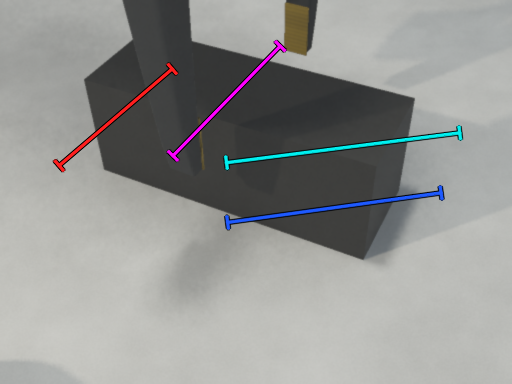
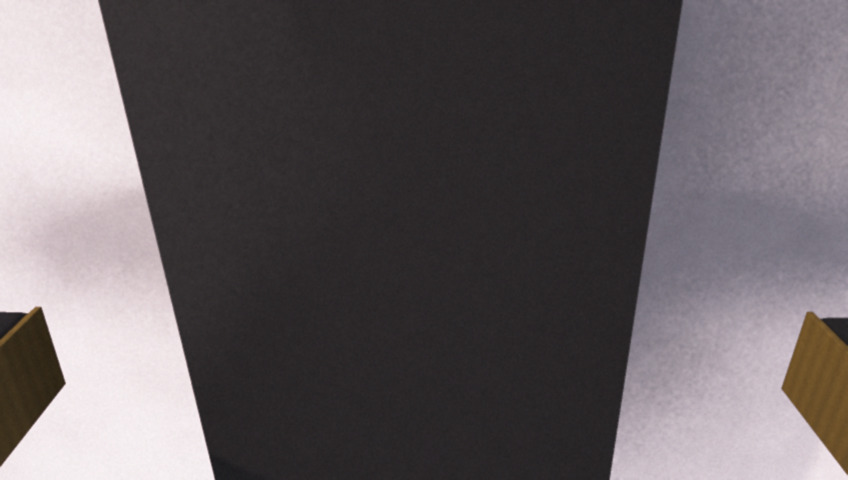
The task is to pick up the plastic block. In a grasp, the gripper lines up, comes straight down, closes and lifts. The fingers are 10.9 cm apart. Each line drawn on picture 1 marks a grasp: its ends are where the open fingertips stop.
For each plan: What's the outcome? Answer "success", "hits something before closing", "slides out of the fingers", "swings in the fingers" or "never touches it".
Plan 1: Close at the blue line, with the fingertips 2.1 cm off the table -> slides out of the fingers
